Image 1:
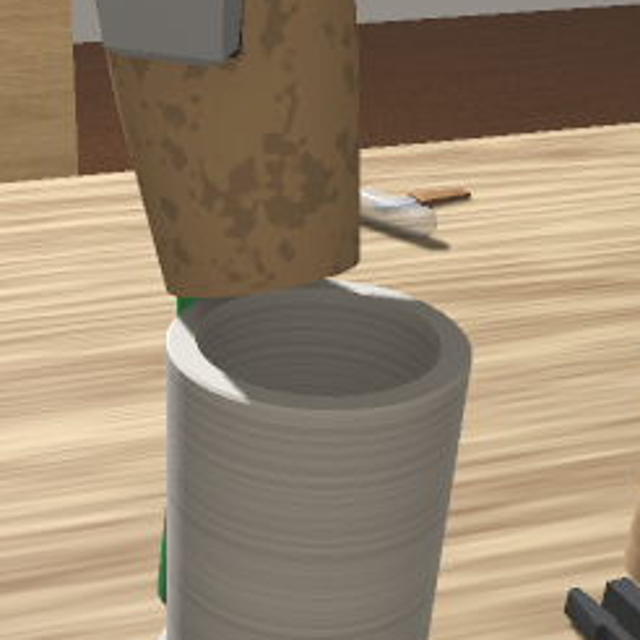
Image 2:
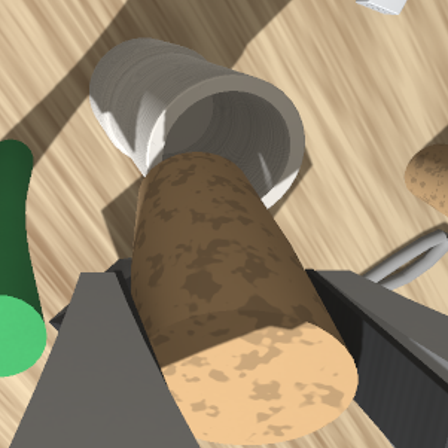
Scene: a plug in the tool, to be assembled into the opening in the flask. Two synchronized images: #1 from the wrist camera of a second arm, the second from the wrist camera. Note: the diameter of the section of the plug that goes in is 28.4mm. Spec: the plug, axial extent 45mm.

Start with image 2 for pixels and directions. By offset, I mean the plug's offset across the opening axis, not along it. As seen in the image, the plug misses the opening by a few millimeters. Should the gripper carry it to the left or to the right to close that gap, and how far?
To the right, 8 mm
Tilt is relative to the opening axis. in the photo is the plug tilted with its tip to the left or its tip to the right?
right
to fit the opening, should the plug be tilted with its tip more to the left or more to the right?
left
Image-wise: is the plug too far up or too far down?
Too far down
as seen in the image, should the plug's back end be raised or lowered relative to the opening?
it should be raised.
